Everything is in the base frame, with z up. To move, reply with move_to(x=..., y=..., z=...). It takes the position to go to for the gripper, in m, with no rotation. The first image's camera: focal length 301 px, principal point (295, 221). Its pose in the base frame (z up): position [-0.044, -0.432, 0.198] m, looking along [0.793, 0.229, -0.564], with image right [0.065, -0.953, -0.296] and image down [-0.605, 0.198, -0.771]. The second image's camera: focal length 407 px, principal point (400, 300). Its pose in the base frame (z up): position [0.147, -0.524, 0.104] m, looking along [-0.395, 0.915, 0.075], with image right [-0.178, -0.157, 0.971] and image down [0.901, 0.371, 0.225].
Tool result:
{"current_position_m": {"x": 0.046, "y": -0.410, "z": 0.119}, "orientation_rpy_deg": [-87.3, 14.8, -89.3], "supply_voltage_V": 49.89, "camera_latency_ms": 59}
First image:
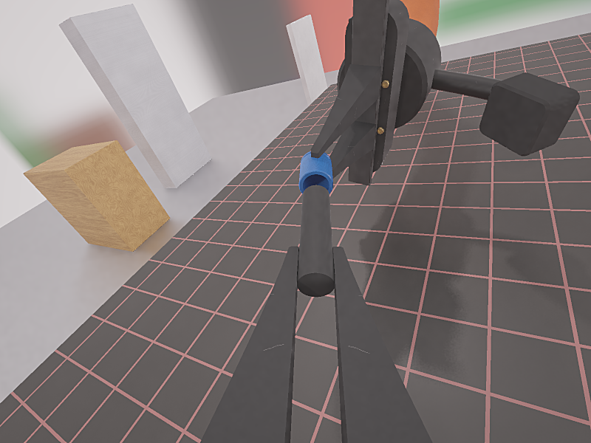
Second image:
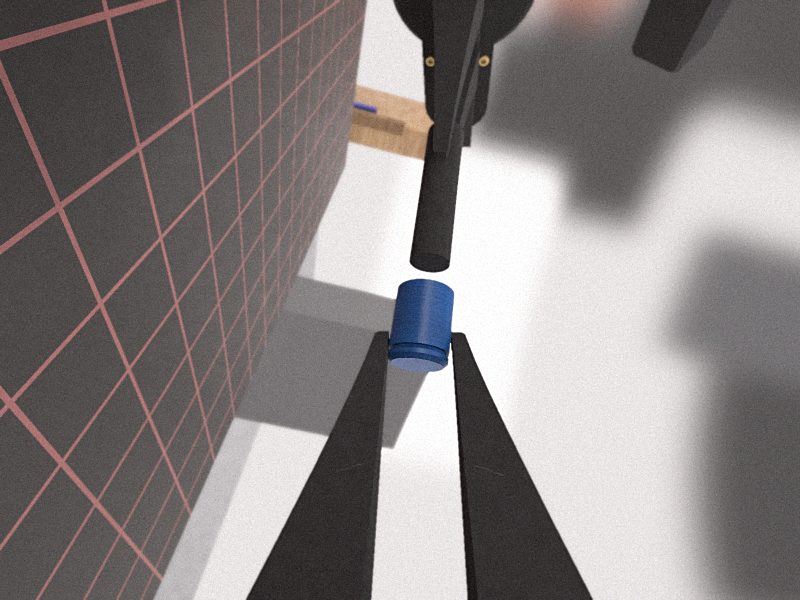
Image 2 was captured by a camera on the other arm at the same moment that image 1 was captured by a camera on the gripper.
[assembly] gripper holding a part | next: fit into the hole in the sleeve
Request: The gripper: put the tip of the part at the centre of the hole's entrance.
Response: move_to(x=0.056, y=-0.410, z=0.119)
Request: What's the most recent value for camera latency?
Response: 59 ms
